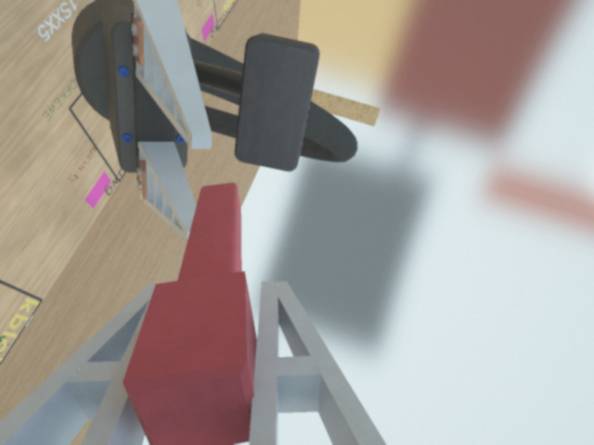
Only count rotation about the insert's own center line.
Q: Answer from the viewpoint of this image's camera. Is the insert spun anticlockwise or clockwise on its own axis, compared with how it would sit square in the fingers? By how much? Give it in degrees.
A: 5° anticlockwise
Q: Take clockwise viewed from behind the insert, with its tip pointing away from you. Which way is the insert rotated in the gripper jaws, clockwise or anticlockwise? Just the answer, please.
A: anticlockwise
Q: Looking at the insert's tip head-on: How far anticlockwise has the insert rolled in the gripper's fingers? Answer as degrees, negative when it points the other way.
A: -5
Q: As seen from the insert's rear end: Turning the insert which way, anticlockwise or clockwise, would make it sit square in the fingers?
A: clockwise
